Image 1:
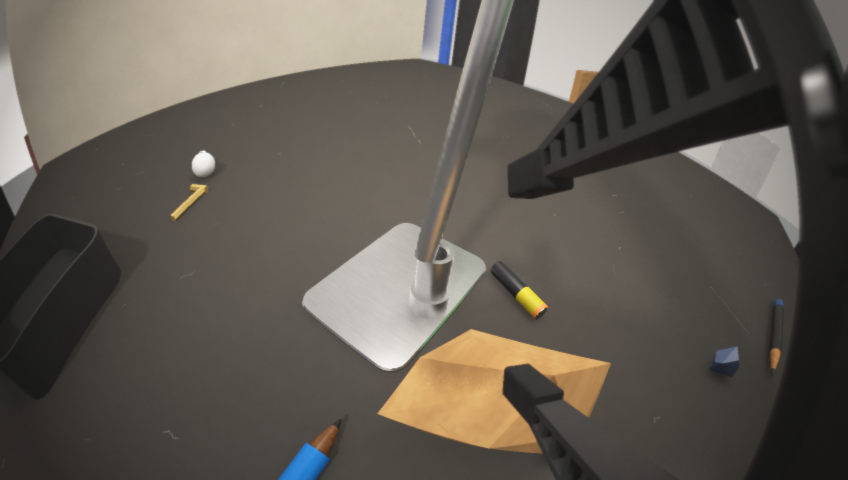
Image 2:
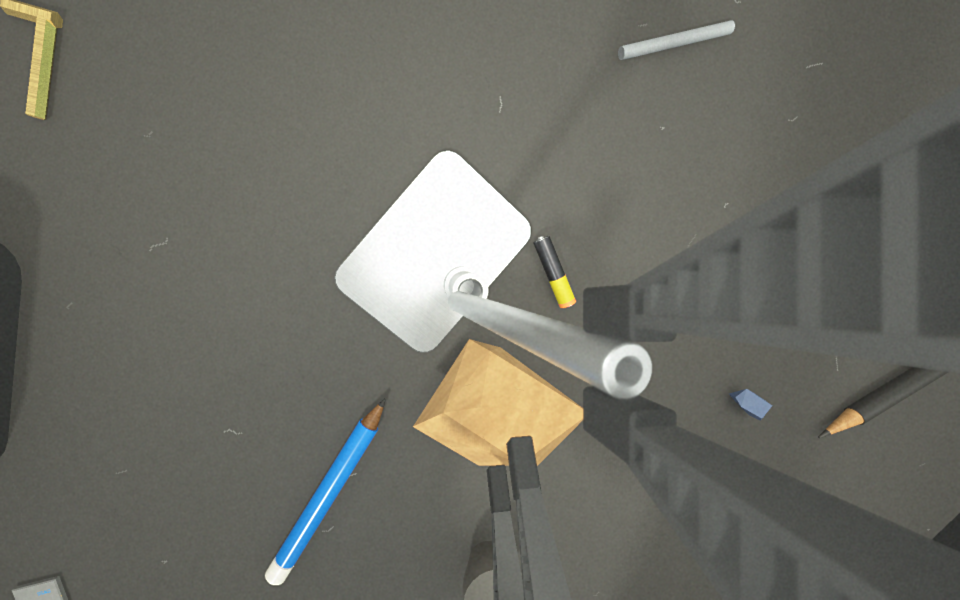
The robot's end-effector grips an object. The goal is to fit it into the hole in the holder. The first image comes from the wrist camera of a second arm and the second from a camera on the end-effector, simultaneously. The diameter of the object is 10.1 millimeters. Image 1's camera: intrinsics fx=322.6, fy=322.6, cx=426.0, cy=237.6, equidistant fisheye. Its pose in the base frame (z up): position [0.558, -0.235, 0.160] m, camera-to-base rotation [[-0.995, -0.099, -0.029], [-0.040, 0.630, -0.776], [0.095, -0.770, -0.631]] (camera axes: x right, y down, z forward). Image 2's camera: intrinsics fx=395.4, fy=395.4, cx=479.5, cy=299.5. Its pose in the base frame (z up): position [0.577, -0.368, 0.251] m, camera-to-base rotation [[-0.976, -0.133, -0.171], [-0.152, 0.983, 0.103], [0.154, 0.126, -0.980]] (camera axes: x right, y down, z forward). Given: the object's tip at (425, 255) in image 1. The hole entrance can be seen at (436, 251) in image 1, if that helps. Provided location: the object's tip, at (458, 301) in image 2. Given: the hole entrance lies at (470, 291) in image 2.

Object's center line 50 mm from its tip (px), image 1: (453, 156)
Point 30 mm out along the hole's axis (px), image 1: (444, 198)
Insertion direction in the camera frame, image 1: [-0.10, 0.77, 0.63]
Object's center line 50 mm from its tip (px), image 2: (489, 314)
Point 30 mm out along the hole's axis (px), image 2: (479, 298)
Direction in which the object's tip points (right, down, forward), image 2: [-0.28, -0.09, 0.96]
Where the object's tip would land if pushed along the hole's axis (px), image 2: (457, 300)
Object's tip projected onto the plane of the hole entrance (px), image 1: (424, 258)
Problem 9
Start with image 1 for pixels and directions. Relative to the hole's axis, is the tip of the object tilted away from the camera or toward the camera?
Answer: Toward
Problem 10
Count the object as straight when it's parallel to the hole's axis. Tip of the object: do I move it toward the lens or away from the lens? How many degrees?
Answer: Away from the lens, 3.4°
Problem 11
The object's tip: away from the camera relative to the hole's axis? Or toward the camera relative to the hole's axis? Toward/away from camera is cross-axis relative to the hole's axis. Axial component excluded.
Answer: Toward
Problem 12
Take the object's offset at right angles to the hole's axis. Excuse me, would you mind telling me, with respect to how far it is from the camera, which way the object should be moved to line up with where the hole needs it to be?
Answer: Farther from the camera
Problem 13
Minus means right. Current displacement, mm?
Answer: 5.1 mm
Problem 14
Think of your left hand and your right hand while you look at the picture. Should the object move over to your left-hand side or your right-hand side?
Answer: It should move over to the right-hand side.
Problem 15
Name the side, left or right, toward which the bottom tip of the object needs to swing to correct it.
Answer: right
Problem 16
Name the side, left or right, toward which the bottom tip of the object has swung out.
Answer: left
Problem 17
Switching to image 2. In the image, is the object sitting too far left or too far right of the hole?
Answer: Left
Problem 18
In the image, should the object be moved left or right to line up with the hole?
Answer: Right
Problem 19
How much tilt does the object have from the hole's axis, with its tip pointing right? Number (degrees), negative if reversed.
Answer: -7.5
